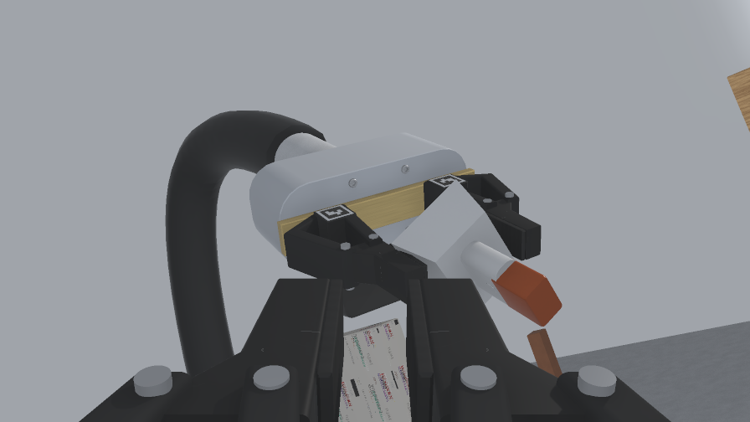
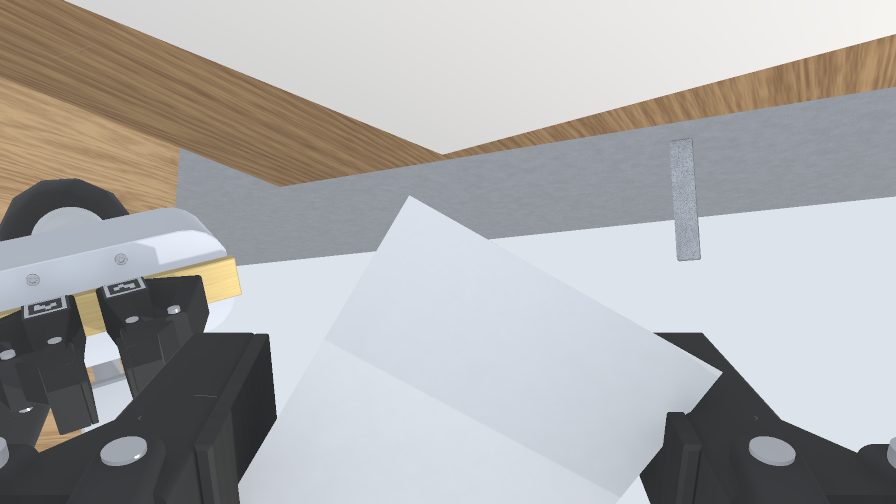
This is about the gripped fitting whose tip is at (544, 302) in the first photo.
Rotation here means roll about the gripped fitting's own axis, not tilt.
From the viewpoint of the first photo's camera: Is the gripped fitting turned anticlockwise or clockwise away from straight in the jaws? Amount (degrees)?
30.6 degrees anticlockwise
